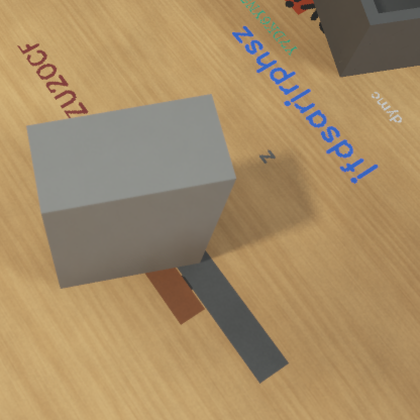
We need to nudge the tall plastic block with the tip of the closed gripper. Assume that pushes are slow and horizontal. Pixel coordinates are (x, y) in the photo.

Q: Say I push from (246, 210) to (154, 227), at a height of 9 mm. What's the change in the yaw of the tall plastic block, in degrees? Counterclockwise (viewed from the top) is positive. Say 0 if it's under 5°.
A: 0
